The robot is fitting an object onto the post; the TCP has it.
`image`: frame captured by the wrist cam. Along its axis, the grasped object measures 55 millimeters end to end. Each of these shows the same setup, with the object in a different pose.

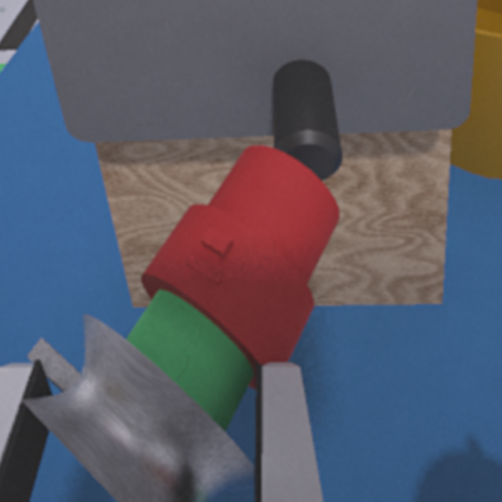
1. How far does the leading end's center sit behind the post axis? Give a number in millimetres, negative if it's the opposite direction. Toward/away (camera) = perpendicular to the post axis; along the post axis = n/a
-5.2

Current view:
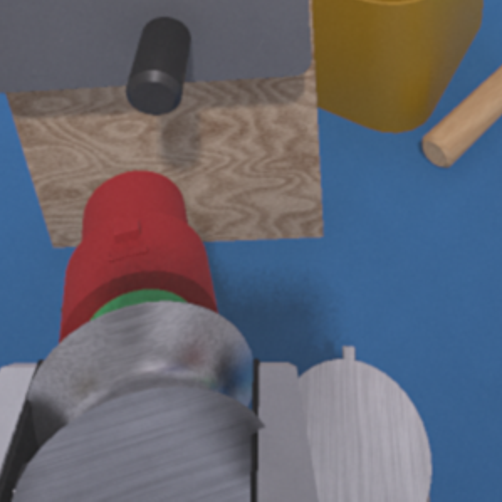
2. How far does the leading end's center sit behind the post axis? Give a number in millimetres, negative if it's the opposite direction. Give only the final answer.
5.9

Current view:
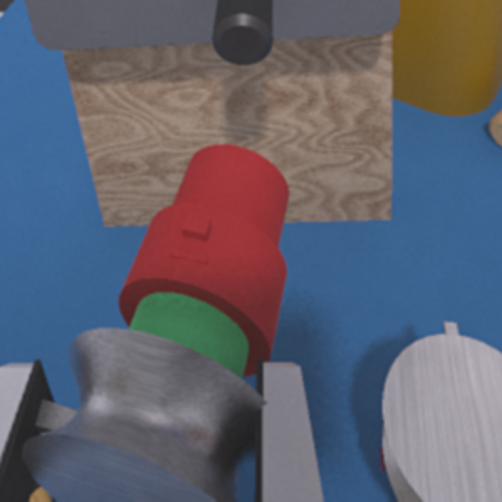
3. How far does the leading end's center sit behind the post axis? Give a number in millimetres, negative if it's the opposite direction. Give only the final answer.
16.4

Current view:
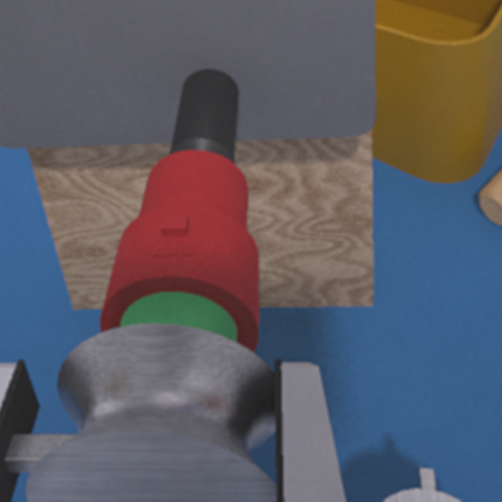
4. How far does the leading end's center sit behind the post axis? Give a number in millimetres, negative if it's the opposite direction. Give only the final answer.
-0.1

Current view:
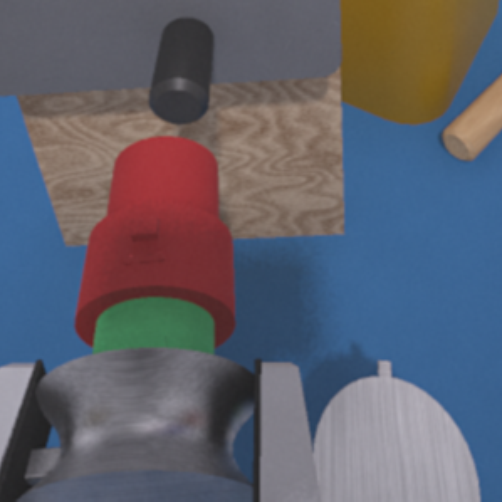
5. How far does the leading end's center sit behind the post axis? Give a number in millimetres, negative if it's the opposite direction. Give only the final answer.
-2.3

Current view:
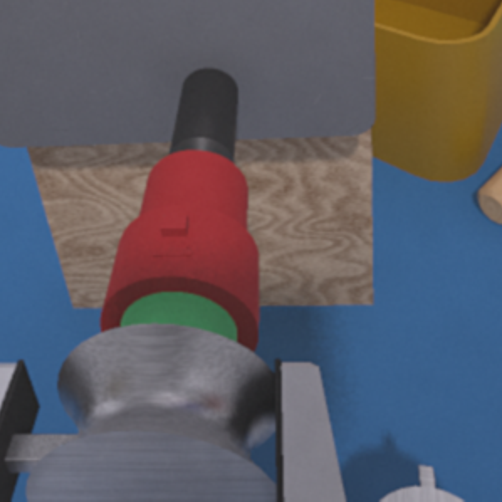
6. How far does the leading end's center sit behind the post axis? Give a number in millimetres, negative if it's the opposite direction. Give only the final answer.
0.0

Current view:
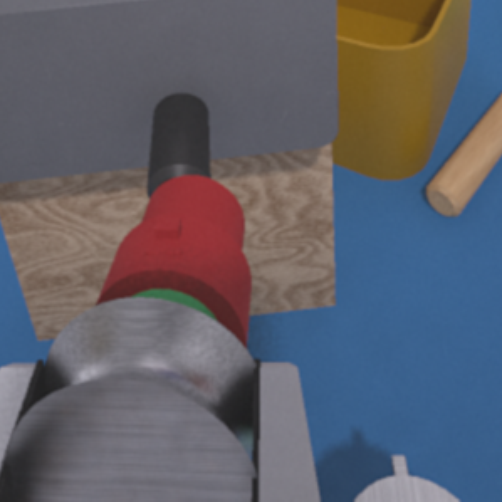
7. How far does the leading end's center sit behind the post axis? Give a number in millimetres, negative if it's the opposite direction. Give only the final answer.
-0.2
